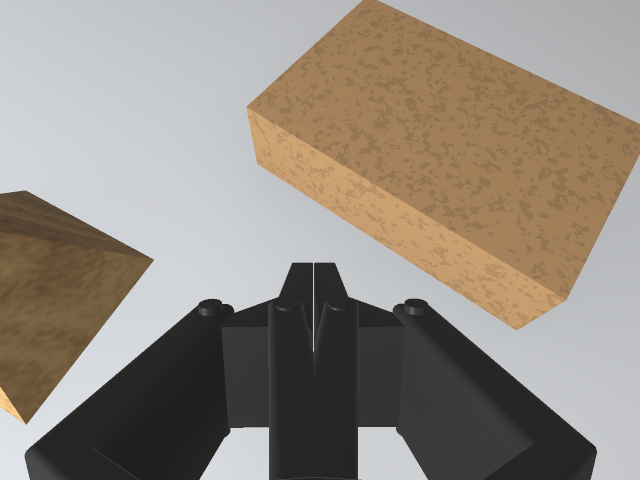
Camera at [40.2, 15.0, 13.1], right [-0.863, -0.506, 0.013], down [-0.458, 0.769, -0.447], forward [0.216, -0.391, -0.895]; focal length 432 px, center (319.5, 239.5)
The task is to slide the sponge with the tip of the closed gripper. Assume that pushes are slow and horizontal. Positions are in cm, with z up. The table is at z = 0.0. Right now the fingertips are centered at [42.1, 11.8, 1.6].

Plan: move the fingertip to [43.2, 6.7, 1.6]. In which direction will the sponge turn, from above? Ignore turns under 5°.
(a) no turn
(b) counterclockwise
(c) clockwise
c

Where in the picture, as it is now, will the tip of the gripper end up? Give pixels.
[366, 159]

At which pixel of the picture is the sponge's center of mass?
[435, 148]

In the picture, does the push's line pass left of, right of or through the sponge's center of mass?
Left of it

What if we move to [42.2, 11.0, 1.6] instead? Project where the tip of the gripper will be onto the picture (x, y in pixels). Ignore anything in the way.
[324, 279]
